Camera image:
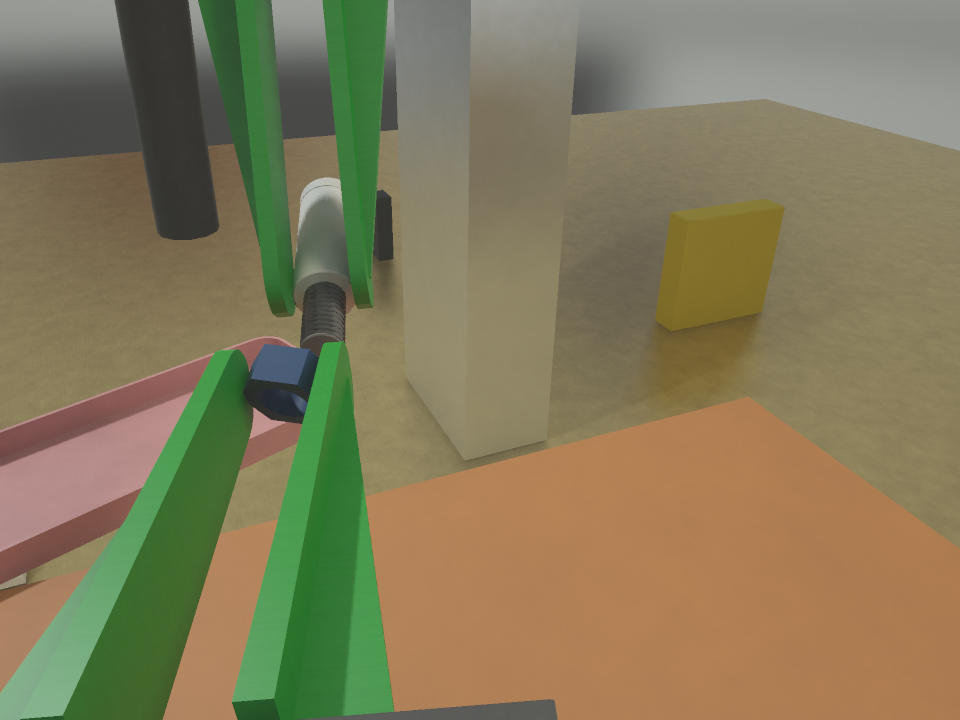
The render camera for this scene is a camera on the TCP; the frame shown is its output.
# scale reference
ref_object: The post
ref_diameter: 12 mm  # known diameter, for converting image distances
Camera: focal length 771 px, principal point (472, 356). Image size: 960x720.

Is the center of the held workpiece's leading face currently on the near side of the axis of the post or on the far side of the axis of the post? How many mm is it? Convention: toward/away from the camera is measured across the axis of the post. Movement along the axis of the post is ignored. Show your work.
Leading end at (295, 368), post at (322, 350)
Gap along the axis ≈ 11.4 mm
Pushed straight on, it lands at (298, 337)
Its miss has a component of 11.8 px to the near side
Scale that way ≈ 2.83 px/mm
Offset = 11.8 / 2.83 = 4.2 mm
=> Near side, 4.2 mm
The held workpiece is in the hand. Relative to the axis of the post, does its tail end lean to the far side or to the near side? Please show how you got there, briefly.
Leading end at (295, 368)
10 mm back along its center line: (283, 402)
If it were straight, that would be at (293, 397)
The difference has a component of 7.5 px to the far side
At about 2.89 px/mm, that's 7.5 / 2.89 = 2.6 mm
Its tail end leans asin(2.6 / 10) = 15° that way, so its leading end points to the near side
=> Far side
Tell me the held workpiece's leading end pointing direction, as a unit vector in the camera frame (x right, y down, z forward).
[0.16, -0.82, 0.55]
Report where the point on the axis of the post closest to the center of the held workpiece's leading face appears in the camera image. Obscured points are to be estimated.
(320, 381)
